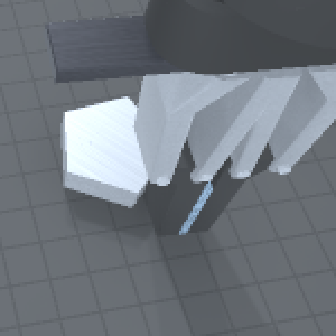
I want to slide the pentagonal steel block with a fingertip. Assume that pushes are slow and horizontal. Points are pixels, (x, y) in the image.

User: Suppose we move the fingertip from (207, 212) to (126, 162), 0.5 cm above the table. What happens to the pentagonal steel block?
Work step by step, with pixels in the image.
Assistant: In the image, it goes mostly left.
The center of mass is at (111, 150).
The push's line passes through the center of mass.
Pushing left, through the center of mass, slides it with almost no turn.
Answer: It slides along with almost no turn.
